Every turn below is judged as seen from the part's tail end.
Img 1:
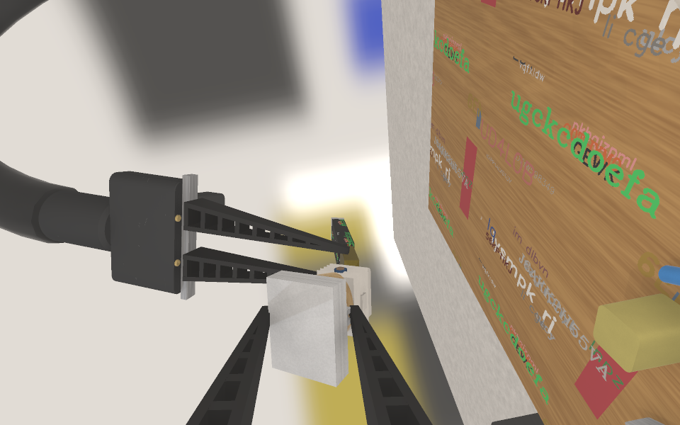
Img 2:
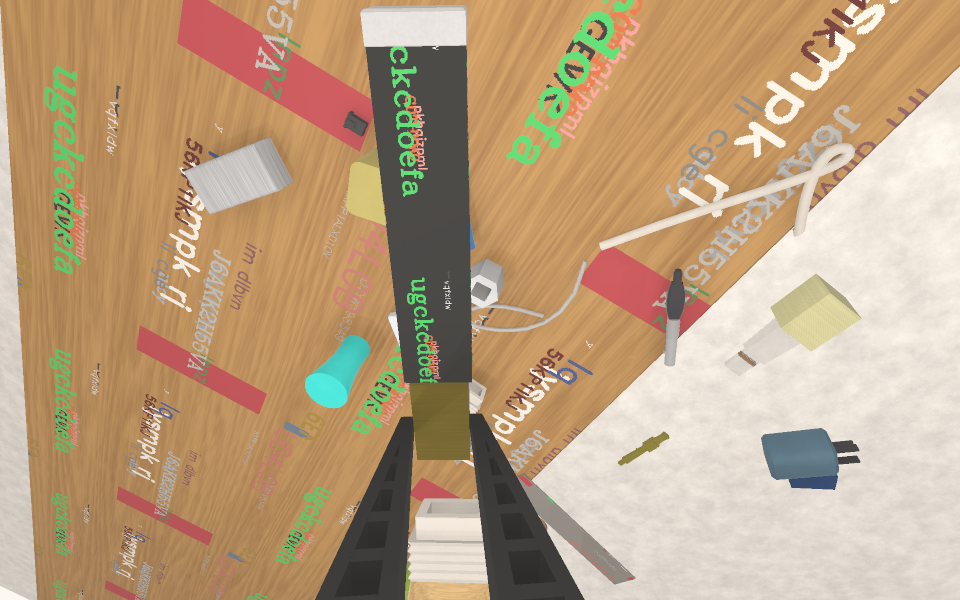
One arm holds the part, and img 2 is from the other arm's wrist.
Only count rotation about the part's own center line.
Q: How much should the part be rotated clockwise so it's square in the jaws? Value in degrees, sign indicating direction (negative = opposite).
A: +4
